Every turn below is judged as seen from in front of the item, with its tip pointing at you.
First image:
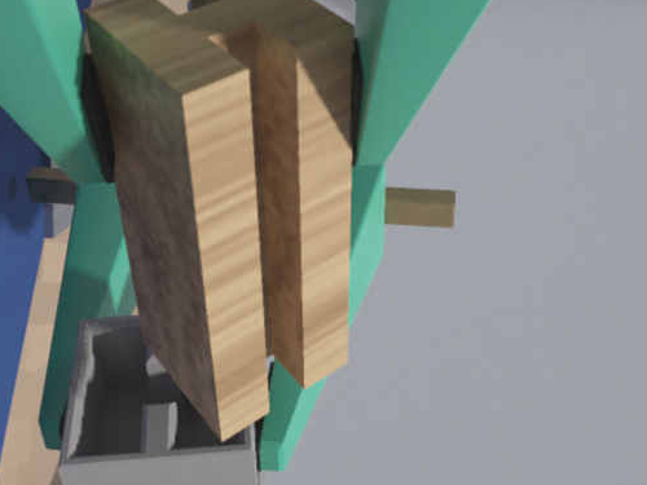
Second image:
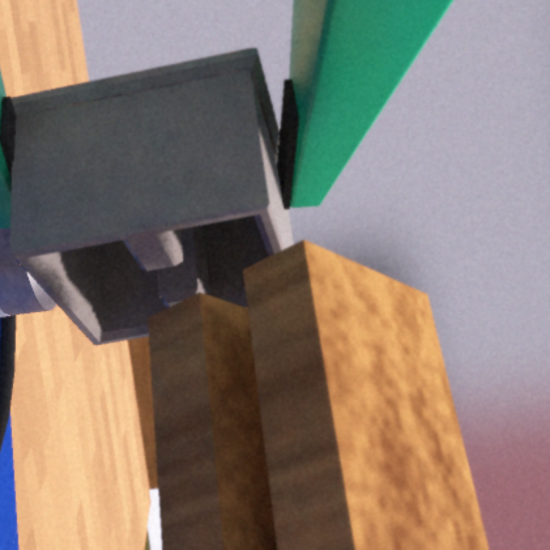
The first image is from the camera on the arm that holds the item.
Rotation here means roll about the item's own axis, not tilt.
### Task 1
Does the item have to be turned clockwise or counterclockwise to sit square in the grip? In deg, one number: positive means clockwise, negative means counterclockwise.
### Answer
-32
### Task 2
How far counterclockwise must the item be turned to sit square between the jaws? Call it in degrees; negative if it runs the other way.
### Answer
32
